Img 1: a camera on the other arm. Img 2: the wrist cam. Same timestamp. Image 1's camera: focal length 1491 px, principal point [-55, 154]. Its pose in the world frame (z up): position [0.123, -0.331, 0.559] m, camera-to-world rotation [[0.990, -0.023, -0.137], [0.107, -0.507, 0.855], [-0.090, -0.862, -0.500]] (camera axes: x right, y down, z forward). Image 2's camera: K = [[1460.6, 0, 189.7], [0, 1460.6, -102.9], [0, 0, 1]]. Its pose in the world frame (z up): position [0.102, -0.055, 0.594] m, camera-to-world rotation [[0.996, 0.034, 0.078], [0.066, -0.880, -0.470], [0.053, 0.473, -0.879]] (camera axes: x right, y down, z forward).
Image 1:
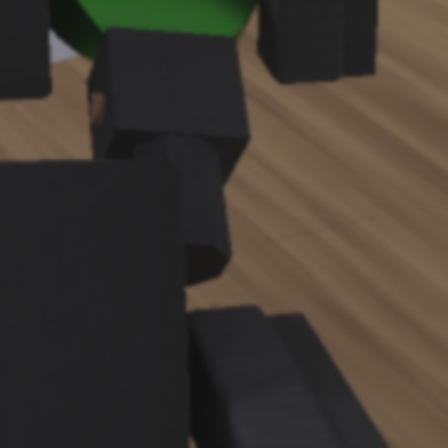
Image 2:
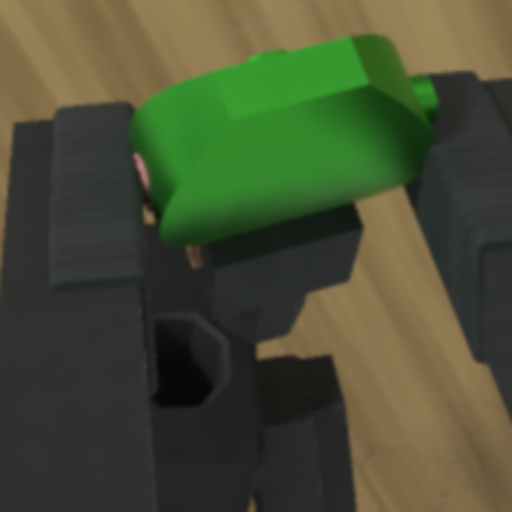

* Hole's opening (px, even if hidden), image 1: [93, 233]
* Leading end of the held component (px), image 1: [183, 266]
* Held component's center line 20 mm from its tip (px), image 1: [167, 126]
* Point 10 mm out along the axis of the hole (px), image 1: [94, 167]
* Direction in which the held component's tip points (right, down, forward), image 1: [0.01, 0.83, -0.56]
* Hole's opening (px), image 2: [178, 359]
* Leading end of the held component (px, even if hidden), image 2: [258, 300]
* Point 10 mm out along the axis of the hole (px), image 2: [185, 319]
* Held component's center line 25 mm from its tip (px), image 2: [270, 219]
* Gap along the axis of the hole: 1.0 mm
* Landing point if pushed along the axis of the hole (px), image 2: [257, 304]
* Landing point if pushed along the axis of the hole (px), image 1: [183, 272]

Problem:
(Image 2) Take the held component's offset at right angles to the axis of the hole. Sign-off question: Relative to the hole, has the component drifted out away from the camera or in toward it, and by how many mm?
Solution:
Out away from the camera, 9.7 mm

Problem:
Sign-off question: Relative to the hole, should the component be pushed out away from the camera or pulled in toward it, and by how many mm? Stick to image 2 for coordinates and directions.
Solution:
In toward the camera, 9.7 mm

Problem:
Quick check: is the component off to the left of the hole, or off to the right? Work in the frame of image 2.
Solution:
It's off to the right.

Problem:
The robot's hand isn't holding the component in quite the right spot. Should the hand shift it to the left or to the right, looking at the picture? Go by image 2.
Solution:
It should shift it to the left.

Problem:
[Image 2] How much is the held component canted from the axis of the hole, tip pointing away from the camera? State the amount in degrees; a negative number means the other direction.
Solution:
9

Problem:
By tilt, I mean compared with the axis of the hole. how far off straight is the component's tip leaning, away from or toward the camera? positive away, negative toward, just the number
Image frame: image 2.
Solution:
+9°

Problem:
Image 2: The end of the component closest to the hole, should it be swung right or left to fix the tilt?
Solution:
It should be swung left.

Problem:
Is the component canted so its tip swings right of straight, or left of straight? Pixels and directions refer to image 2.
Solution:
Right

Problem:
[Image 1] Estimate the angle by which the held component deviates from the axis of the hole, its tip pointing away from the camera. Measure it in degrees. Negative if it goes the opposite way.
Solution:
8

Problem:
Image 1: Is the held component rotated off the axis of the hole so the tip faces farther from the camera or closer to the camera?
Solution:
Farther
